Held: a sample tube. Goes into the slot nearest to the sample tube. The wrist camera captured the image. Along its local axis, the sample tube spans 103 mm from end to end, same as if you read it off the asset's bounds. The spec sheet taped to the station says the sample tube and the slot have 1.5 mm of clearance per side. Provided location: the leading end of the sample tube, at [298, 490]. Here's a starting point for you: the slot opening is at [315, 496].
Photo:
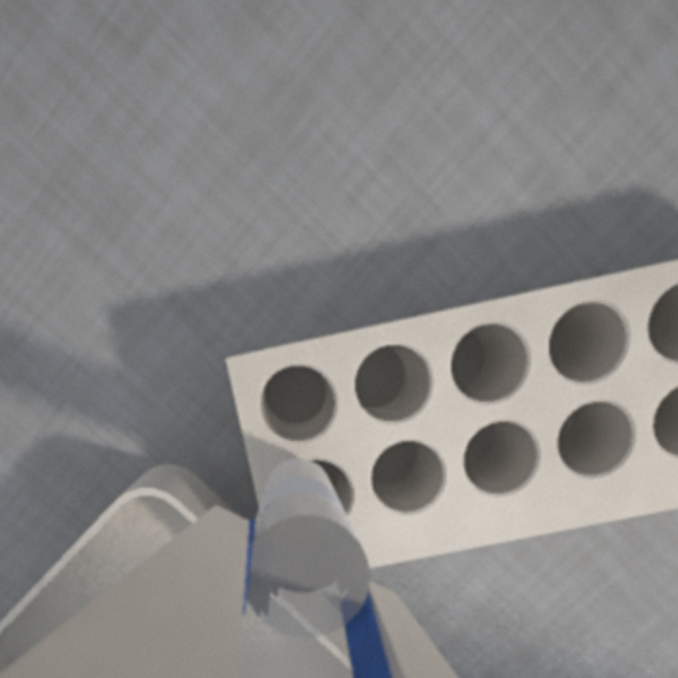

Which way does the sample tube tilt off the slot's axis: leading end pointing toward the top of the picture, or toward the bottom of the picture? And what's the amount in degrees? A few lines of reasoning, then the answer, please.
Leading end at [298, 490]
50 mm back along its center line: [300, 519]
If it were straight, that would be at [301, 536]
The difference has a component of 17.4 px toward the top of the picture
At about 4.09 px/mm, that's 17.4 / 4.09 = 4.3 mm
Its back end leans asin(4.3 / 50) = 5° that way, so its leading end points toward the bottom of the picture
Final answer: Down, 5 deg
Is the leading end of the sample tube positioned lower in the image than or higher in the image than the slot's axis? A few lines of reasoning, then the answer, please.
Leading end at [298, 490], slot at [315, 496]
Gap along the axis ≈ 7.6 mm
Pushed straight in, it lands at [297, 485]
Its miss has a component of 10.4 px toward the top of the picture
Scale that way ≈ 3.06 px/mm
Offset = 10.4 / 3.06 = 3.4 mm
Final answer: Higher
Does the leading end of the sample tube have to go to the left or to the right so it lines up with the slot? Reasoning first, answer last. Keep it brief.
Leading end at [298, 490], slot at [315, 496]
Gap along the axis ≈ 7.6 mm
Pushed straight in, it lands at [297, 485]
Its miss has a component of 18.3 px to the left
Scale that way ≈ 3.13 px/mm
Offset = 18.3 / 3.13 = 5.8 mm
Final answer: Right
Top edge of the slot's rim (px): [316, 460]
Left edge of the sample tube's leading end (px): [268, 490]
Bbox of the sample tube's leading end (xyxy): [268, 461, 327, 519]
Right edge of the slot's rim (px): [351, 496]
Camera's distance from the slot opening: 21.5 cm
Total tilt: 5 deg
